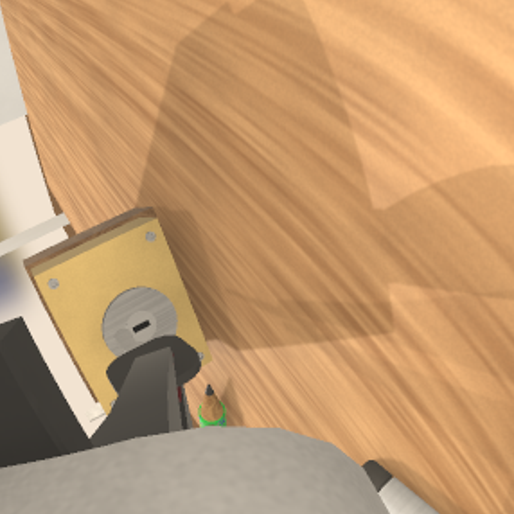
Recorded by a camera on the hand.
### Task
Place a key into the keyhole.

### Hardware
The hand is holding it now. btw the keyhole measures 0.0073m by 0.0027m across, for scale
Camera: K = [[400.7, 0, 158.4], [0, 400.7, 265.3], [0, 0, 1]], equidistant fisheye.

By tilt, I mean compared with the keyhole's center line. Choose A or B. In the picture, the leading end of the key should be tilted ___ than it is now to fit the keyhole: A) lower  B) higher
A
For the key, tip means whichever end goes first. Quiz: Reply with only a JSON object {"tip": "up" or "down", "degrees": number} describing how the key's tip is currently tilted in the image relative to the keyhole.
{"tip": "up", "degrees": 3}
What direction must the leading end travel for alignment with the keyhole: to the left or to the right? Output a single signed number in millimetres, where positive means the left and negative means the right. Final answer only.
-10.8
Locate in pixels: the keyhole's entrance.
(141, 326)
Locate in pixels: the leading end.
(120, 332)
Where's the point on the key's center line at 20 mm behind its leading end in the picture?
(138, 352)
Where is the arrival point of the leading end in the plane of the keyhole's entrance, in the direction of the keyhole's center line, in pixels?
(114, 326)
